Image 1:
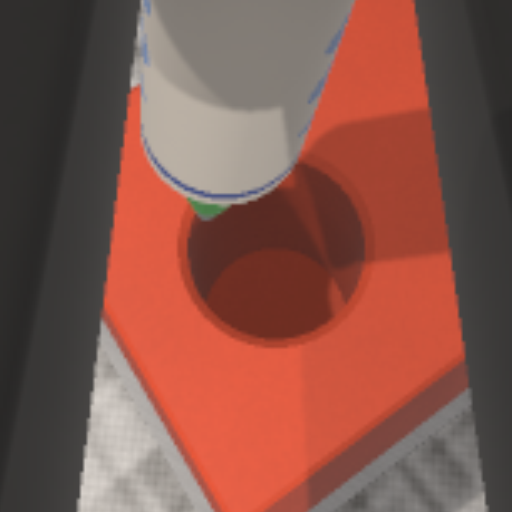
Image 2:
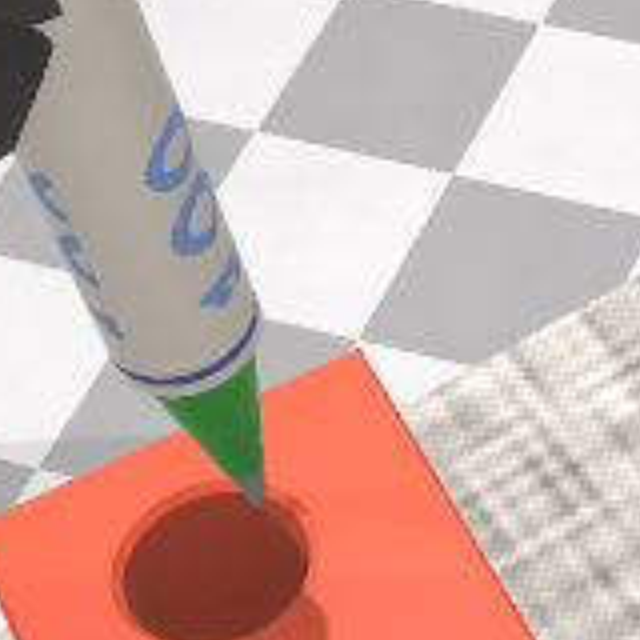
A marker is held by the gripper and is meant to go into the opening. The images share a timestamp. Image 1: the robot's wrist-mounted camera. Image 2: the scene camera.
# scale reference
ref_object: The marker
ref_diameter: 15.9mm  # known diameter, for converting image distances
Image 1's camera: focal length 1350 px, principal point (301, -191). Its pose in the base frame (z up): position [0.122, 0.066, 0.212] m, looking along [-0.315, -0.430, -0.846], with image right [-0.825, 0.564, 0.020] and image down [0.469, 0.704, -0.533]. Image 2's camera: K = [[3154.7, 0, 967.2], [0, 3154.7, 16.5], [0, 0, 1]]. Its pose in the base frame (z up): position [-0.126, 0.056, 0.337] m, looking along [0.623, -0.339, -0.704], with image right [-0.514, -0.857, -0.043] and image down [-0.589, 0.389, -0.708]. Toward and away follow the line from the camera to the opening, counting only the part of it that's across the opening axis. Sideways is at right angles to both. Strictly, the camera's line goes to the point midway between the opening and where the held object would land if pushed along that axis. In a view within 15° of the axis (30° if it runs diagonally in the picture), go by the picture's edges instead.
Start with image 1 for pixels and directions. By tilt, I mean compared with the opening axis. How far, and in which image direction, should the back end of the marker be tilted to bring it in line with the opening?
5° to the left
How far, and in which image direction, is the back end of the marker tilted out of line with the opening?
5° to the right
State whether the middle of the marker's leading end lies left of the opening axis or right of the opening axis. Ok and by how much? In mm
left, 8.3 mm
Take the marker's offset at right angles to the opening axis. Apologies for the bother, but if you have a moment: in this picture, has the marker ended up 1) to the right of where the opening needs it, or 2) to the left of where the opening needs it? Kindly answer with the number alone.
2
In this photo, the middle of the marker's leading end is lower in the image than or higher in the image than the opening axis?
higher
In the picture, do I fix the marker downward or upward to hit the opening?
Fix it downward in the picture.
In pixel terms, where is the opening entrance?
(276, 243)
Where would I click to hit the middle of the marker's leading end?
(205, 214)
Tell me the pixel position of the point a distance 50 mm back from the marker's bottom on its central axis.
(235, 57)
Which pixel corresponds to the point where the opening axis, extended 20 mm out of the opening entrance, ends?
(277, 192)
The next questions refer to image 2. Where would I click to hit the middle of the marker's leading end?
(259, 499)
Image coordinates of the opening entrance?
(214, 561)
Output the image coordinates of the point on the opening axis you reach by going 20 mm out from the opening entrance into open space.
(174, 450)
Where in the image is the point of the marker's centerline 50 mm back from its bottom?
(144, 236)
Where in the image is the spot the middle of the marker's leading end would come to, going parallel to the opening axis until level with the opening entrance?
(259, 501)
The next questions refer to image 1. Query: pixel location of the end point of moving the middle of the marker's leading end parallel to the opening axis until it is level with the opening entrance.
(205, 214)
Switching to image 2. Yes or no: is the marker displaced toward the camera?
No
